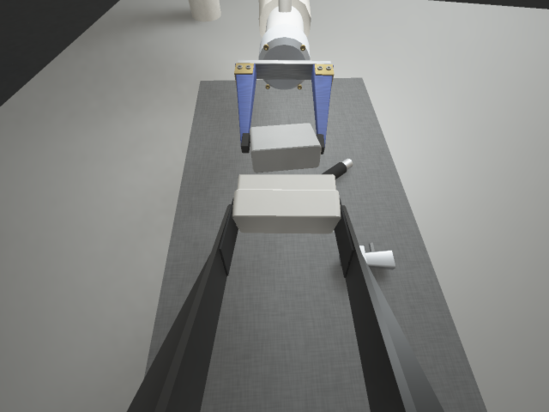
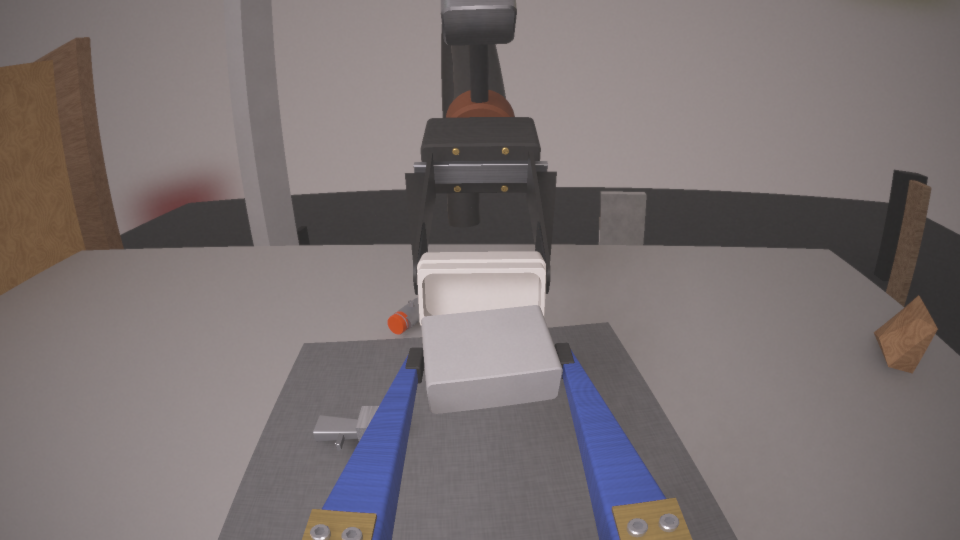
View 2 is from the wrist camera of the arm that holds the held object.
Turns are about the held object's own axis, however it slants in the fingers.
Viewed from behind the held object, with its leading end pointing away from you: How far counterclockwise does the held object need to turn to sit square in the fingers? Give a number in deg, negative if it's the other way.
1.6
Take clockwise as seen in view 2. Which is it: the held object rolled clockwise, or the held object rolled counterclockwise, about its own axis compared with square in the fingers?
Clockwise
